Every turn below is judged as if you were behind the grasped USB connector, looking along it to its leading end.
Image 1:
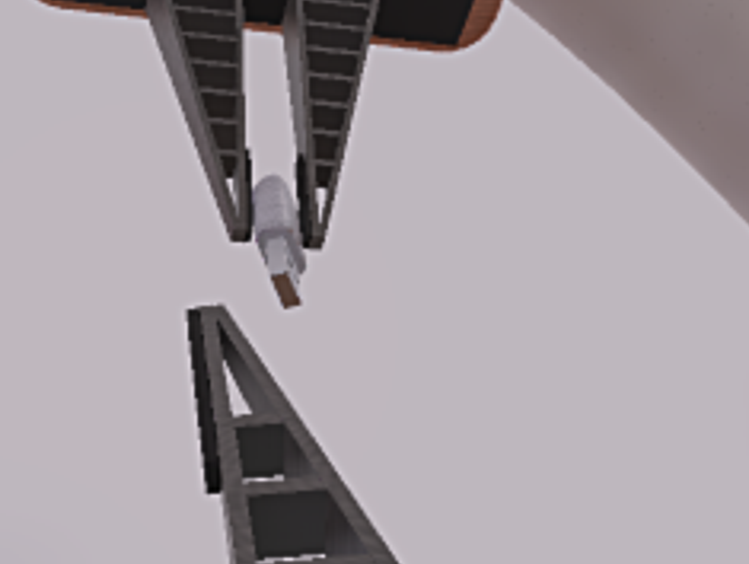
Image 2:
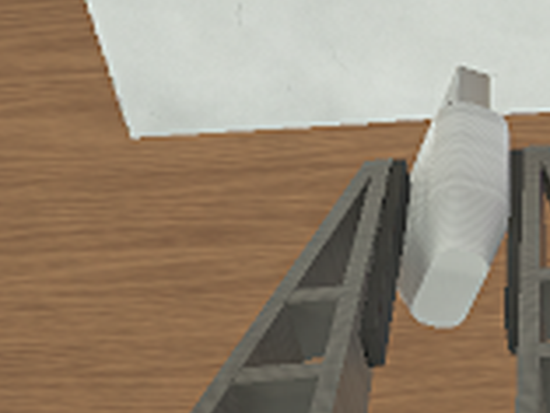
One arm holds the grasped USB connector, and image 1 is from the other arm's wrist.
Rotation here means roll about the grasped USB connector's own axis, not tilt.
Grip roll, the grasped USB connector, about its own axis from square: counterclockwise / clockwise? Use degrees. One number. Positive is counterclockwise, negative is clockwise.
-28
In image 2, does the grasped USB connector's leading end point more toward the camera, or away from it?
Away
